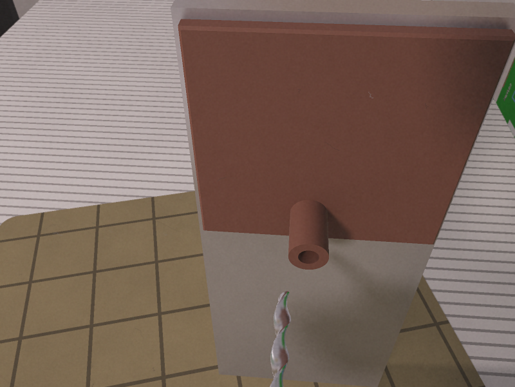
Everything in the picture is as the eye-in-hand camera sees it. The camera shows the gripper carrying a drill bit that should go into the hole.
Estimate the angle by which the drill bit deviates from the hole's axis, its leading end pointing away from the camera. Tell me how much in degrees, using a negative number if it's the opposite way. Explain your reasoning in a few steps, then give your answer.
If it were straight, the drill bit would be seen about 56° from end-on
It's seen about 47° from end-on
Its back end leans 56 - 47 = 9° toward the camera, so its leading end points away from the camera
Answer: 9
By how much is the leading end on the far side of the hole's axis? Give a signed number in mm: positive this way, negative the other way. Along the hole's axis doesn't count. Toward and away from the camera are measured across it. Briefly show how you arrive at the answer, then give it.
Leading end at [283, 295], hole at [308, 257]
Gap along the axis ≈ 11.5 mm
Pushed straight in, it lands at [285, 265]
Its miss has a component of 9.0 px away from the camera
Scale that way ≈ 1.99 px/mm
Offset = 9.0 / 1.99 = 4.5 mm
Answer: 4.5
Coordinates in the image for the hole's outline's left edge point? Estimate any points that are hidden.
[298, 256]
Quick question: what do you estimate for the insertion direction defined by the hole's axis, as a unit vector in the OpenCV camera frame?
[0.09, -0.69, 0.72]
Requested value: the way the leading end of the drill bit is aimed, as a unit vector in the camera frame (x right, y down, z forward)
[0.09, -0.57, 0.82]
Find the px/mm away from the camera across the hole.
2.0
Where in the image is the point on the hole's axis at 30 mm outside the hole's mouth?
[308, 347]
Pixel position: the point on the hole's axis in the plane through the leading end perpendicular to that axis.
[308, 288]
